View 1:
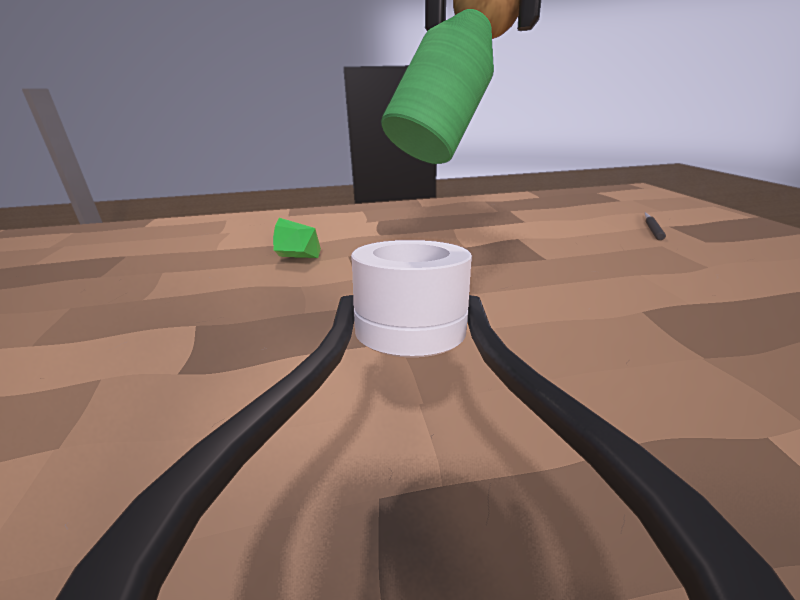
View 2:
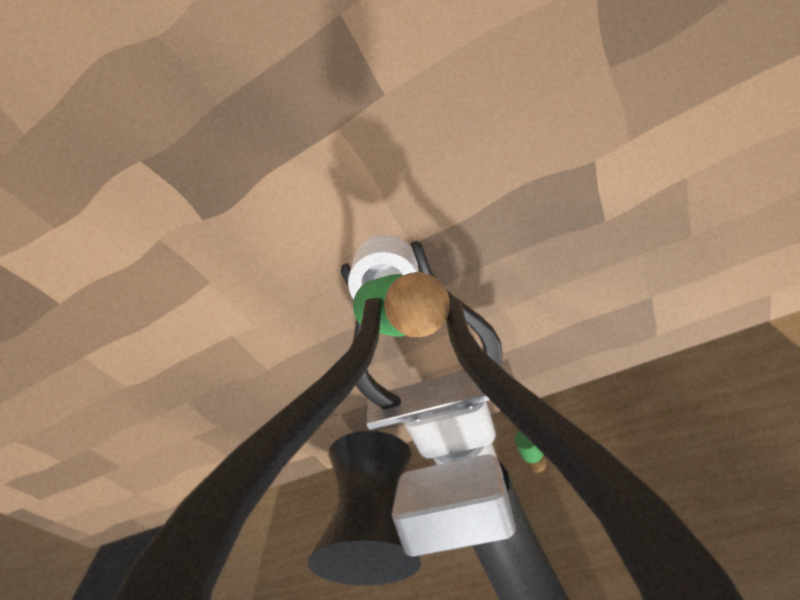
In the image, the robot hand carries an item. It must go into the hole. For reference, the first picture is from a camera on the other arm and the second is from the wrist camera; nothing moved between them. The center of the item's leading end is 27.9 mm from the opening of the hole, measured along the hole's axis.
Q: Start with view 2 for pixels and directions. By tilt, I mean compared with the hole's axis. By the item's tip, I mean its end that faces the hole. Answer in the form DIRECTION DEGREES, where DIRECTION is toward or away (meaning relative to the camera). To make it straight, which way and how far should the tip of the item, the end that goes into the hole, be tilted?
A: toward 31

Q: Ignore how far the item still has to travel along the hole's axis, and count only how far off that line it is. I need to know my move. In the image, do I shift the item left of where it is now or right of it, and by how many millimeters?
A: Right of it, 1.1 mm

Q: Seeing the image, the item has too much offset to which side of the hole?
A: The left

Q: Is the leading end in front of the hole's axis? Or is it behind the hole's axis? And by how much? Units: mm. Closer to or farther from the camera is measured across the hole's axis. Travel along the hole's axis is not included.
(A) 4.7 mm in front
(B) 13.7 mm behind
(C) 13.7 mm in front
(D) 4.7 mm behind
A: A

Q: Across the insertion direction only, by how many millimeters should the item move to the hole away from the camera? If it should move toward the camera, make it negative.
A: +4.7 mm

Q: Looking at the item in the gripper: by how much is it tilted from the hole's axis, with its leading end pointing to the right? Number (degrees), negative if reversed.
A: -15

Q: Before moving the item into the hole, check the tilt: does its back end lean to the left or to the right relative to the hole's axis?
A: Right

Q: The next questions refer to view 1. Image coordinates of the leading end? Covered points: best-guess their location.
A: (415, 141)

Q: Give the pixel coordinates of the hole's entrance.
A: (411, 252)

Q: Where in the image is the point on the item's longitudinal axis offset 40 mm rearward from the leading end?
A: (483, 7)

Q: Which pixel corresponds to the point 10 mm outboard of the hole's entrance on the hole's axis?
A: (411, 214)

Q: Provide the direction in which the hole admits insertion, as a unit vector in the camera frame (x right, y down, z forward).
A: [0.00, 0.94, 0.35]

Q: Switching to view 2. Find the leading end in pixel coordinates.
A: (378, 305)

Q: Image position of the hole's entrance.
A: (383, 285)

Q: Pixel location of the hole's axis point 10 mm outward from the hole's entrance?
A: (382, 295)

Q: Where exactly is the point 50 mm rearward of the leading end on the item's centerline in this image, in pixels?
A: (426, 304)

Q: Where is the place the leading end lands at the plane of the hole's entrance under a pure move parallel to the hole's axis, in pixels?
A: (382, 275)

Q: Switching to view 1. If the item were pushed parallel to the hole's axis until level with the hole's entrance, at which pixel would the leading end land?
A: (414, 248)

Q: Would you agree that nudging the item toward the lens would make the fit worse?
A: No

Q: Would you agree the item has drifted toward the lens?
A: No

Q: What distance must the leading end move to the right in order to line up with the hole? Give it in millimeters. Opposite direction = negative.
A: -0.8

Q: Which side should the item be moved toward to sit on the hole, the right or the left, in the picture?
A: left

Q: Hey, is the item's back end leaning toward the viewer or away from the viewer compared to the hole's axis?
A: Away

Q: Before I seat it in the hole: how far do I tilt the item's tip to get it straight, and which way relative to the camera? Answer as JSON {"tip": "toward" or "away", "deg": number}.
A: {"tip": "away", "deg": 24}
